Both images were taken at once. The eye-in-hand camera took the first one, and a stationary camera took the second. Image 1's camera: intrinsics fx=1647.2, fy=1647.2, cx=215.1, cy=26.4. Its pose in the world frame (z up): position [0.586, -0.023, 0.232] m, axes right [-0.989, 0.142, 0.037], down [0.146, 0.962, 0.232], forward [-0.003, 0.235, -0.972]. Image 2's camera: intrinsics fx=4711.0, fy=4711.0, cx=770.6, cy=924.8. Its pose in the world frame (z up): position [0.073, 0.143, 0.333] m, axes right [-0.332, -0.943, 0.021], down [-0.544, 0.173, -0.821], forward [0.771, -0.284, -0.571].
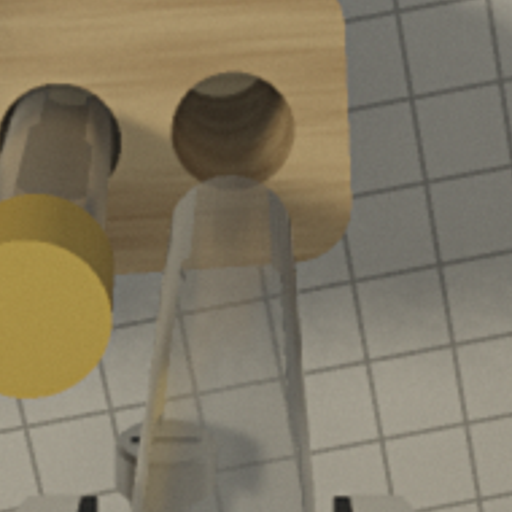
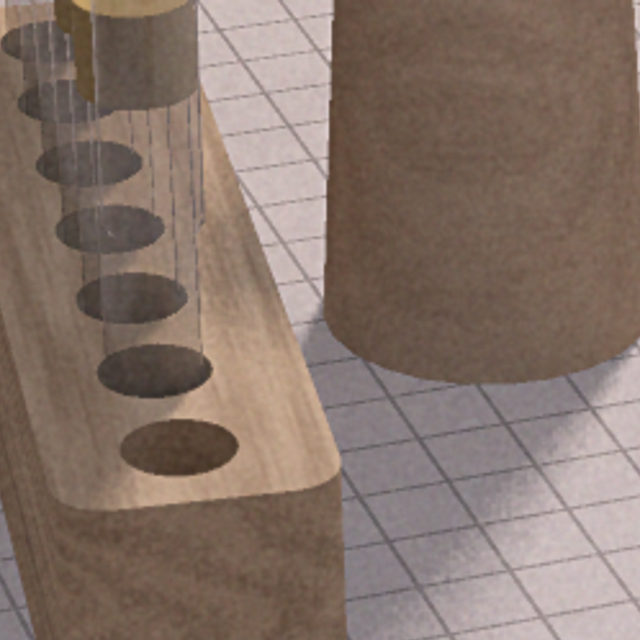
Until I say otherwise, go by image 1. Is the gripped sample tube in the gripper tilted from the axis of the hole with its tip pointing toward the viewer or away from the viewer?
away
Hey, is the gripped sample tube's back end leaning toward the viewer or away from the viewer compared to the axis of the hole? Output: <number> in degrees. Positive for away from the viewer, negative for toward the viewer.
-2
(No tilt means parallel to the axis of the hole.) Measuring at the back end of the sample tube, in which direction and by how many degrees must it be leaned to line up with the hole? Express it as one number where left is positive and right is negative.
-3°
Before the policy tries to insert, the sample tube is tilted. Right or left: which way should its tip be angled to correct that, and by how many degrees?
Left, 3 degrees
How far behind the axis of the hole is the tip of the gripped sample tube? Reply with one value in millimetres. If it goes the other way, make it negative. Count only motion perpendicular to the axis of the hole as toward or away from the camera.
1.2
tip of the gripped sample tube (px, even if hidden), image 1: (230, 231)
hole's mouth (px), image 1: (233, 131)
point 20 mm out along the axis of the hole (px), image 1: (241, 186)
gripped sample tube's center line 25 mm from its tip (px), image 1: (228, 326)
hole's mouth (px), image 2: (179, 447)
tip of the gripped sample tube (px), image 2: (153, 227)
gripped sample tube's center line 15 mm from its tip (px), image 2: (148, 111)
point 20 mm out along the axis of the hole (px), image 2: (170, 304)
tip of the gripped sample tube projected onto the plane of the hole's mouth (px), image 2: (166, 442)
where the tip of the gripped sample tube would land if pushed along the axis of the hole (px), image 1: (219, 143)
